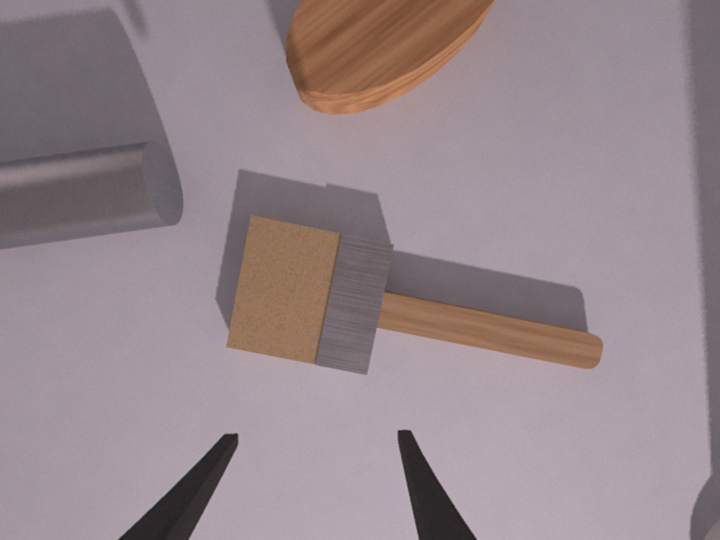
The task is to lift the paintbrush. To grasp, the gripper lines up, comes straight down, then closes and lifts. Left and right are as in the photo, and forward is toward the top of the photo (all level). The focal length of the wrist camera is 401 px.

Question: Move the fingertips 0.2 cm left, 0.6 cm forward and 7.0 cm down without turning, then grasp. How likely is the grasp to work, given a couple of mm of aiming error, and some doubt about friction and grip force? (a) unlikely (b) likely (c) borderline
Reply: a

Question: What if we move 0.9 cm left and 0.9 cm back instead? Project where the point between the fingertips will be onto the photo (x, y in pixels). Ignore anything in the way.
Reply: (291, 462)

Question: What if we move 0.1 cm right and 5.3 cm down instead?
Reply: (329, 383)

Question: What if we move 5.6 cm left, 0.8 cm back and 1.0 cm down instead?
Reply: (164, 446)

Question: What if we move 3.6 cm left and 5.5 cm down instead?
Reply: (251, 382)
